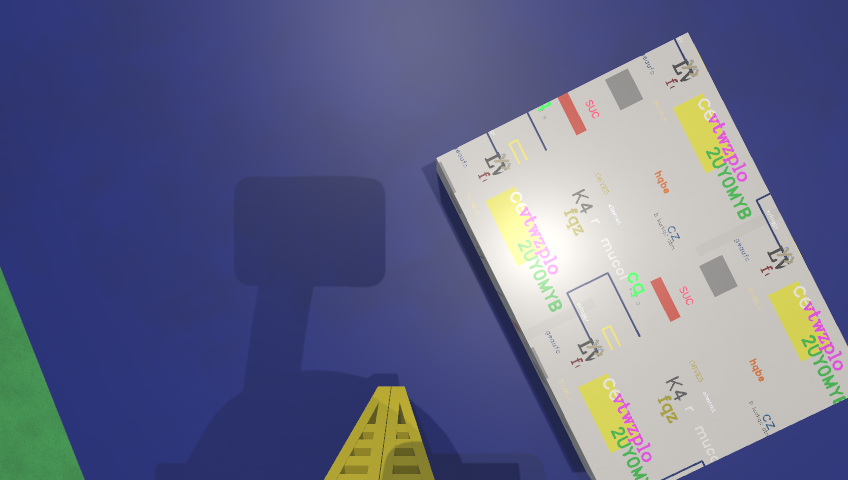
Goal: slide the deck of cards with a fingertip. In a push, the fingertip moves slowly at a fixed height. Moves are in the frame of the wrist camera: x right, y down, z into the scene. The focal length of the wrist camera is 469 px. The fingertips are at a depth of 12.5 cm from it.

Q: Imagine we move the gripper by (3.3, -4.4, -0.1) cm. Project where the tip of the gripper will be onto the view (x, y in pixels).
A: (517, 234)

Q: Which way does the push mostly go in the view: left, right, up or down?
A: up

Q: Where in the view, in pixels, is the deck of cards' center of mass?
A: (633, 269)

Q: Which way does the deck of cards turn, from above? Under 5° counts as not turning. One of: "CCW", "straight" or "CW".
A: CW
